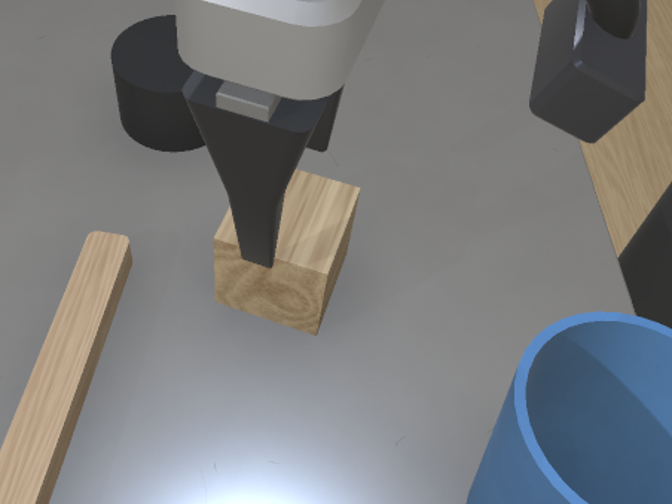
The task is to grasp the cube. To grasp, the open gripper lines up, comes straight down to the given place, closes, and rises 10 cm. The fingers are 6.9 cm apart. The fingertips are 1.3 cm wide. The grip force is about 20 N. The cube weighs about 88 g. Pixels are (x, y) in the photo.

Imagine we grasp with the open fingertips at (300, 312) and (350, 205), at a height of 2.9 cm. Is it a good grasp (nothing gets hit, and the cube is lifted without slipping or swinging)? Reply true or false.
true
